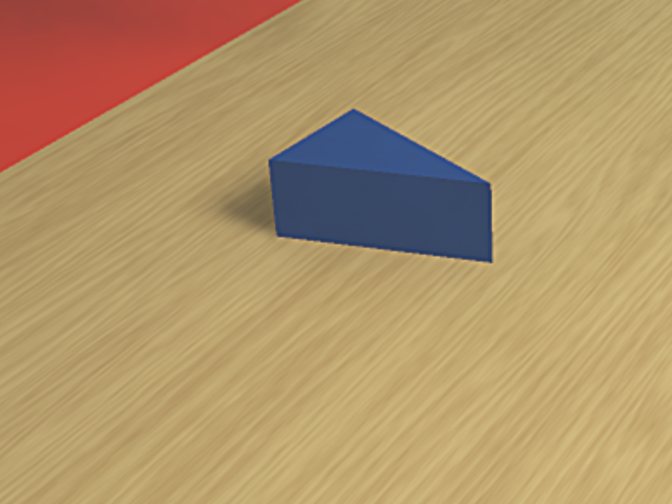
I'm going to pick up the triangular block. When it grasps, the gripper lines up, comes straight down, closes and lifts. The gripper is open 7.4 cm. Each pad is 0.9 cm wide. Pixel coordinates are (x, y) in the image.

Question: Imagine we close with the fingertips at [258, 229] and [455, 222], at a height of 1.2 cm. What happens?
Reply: A finger hits the triangular block on the way in.
